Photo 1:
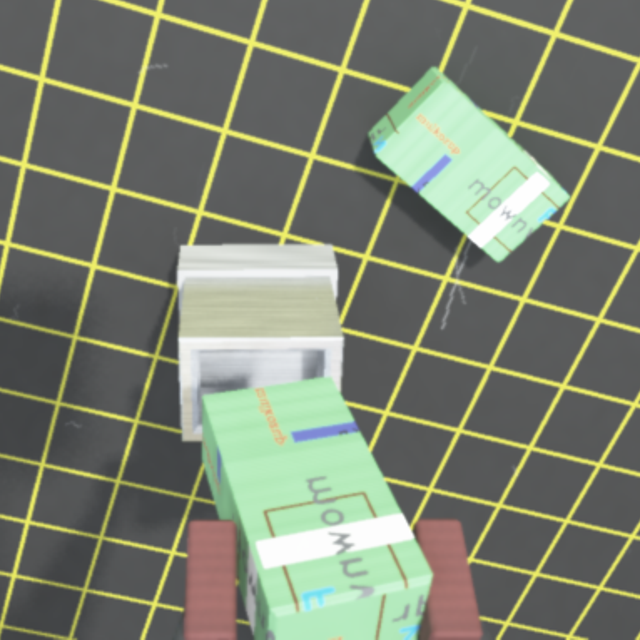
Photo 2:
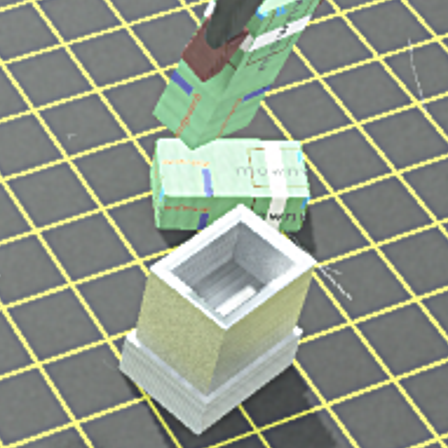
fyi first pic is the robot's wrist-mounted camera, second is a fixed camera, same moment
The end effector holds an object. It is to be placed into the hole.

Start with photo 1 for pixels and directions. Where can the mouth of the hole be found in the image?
[260, 391]
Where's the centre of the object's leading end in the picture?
[265, 414]
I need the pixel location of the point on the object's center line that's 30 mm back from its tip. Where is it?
[325, 568]
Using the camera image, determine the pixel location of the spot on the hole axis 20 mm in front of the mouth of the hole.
[263, 456]
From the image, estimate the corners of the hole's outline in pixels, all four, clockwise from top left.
[195, 354], [325, 353], [322, 427], [197, 428]
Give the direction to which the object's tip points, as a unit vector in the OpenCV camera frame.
[-0.26, -0.51, 0.82]
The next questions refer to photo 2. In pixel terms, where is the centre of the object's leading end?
[199, 121]
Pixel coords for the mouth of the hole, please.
[233, 264]
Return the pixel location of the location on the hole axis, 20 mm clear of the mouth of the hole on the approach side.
[250, 206]
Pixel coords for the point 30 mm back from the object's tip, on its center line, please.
[256, 18]
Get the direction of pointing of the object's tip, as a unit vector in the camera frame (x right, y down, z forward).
[-0.27, 0.58, 0.77]
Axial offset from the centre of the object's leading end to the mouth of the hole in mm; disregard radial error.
33.0 mm
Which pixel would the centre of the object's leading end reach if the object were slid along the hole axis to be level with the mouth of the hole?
[176, 220]
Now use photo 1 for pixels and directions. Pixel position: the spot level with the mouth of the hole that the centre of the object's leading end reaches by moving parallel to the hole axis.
[259, 311]
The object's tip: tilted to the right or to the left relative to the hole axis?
left
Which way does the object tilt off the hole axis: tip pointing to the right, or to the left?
left
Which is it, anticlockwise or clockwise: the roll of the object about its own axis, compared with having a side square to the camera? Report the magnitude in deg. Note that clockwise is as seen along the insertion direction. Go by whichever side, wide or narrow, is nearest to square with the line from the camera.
clockwise, 18 deg
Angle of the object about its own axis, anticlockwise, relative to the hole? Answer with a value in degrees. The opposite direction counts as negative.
-1
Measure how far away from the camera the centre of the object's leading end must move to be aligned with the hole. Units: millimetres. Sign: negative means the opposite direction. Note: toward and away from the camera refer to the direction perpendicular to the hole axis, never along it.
+18.7
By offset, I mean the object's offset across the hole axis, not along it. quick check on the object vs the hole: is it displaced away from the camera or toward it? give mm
toward the camera, 18.7 mm
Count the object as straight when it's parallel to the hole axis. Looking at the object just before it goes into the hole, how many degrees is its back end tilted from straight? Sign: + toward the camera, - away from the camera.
-7°
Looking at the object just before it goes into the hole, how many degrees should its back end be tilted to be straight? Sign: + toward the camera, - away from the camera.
+7°
